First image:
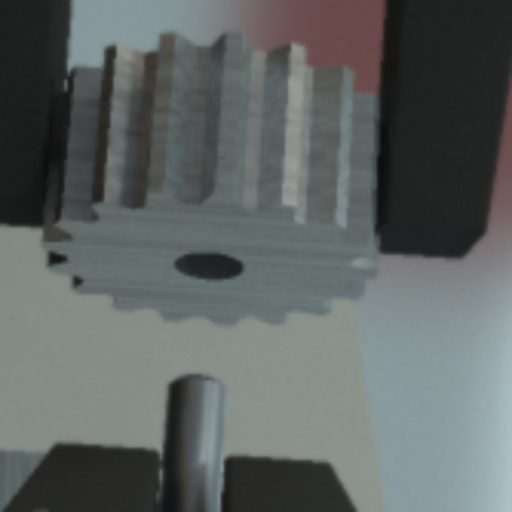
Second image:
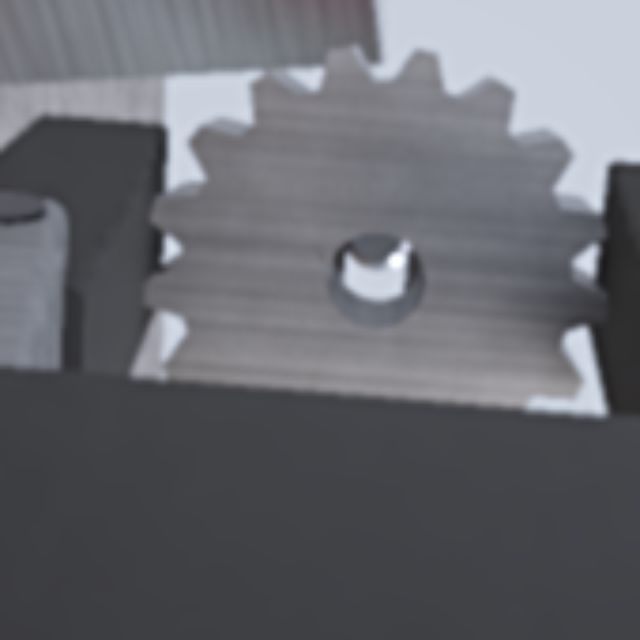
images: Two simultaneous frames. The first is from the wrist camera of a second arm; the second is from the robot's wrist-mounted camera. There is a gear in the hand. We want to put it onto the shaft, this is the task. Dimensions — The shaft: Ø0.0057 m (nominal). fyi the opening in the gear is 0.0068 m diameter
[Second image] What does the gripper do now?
It's lined up and straight, so slide it straight on.
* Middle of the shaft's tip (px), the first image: (198, 382)
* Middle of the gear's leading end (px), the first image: (209, 266)
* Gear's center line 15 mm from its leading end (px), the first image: (219, 124)
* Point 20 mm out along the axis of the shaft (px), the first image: (212, 187)
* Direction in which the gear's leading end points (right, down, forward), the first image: [-0.07, 0.97, -0.23]
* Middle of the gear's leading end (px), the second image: (378, 255)
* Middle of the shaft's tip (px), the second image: (377, 237)
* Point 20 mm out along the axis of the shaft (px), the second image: (374, 263)
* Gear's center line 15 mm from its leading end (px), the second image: (376, 280)
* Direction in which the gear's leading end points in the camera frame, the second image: [0.01, -0.14, 0.99]
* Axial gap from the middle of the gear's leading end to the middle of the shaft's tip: 11.7 mm
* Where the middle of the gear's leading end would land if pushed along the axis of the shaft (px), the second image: (380, 240)
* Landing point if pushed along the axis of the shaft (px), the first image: (200, 381)
